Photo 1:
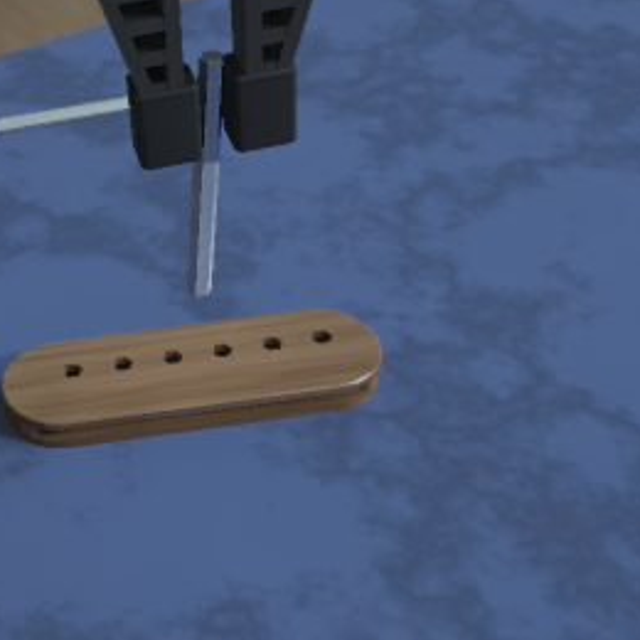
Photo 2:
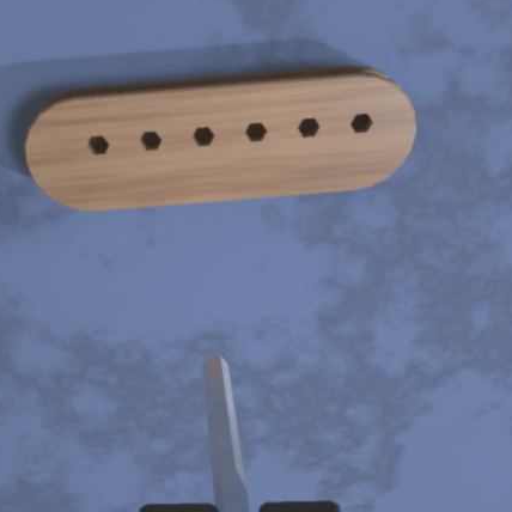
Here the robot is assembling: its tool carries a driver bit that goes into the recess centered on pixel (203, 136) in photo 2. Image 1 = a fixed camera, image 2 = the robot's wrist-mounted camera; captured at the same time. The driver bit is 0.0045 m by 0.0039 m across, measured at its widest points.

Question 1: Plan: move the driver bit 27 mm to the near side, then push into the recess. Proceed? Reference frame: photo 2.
Not yet. Swing the driver bit's rear end 2° left, pivoting on its tip. Then make that move, and slide it straight in.
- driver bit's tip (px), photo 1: x=198, y=290
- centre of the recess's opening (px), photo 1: x=172, y=357
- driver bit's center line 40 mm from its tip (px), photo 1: x=210, y=91
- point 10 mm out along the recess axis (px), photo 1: x=172, y=322
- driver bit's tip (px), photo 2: x=214, y=364
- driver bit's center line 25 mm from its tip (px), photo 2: x=229, y=482
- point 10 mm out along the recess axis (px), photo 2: x=204, y=155
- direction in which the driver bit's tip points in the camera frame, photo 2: [-0.08, -0.46, 0.89]
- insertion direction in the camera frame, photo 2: [-0.03, -0.49, 0.87]
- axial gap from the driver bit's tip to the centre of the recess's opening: 40 mm
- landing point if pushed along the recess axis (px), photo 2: x=208, y=246
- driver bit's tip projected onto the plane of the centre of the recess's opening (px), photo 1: x=196, y=445
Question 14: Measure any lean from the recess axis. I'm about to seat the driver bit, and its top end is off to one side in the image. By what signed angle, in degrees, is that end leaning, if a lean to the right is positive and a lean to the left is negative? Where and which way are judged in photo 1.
2°
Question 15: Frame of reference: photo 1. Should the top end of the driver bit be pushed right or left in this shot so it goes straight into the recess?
Left.
